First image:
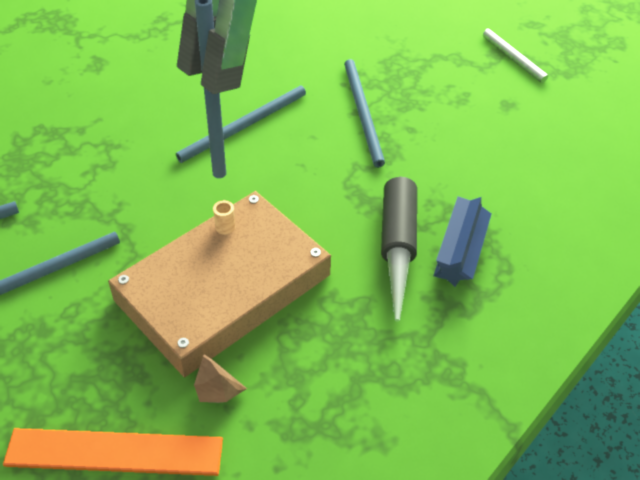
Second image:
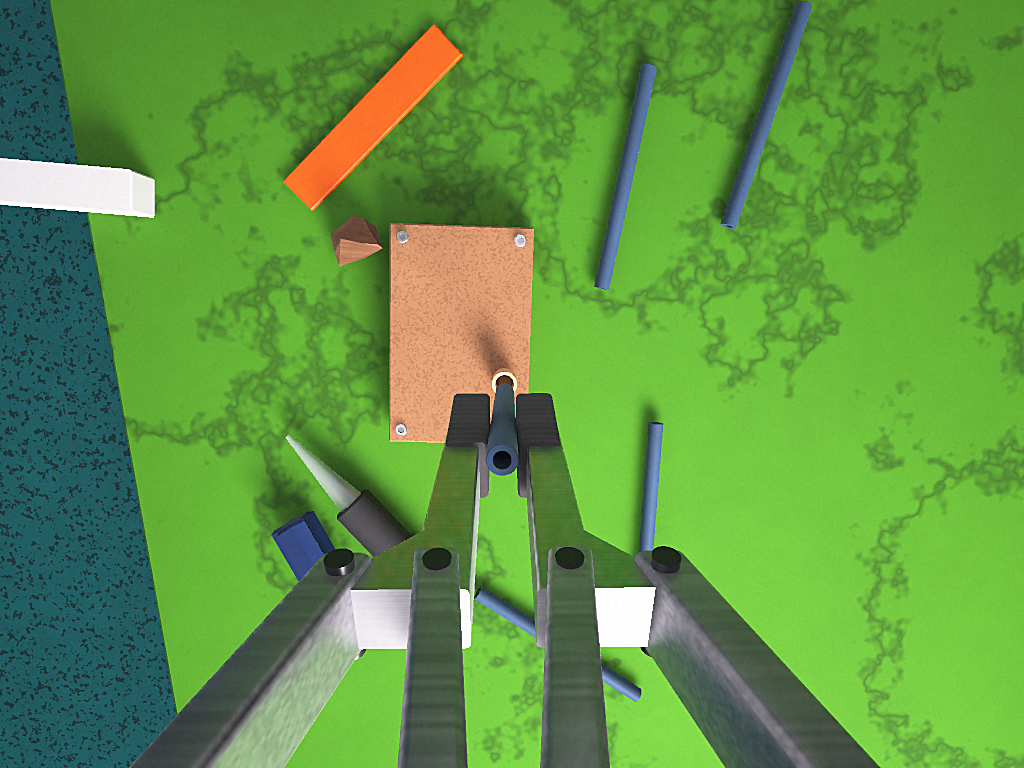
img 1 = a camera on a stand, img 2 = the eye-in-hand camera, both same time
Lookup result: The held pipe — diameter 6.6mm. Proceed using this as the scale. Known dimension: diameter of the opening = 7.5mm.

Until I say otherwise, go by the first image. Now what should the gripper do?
It's lined up and straight, so guide it straight in.
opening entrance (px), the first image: [223, 208]
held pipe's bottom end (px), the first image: [219, 173]
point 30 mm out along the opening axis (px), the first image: [219, 163]
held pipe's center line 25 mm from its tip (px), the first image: [215, 133]
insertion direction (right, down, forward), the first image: [-0.01, 0.65, 0.76]
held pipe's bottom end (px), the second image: [504, 392]
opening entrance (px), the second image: [504, 384]
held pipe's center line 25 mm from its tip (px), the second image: [504, 403]
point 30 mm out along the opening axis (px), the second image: [504, 395]
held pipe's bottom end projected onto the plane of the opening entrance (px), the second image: [504, 383]
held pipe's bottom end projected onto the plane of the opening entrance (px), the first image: [223, 208]
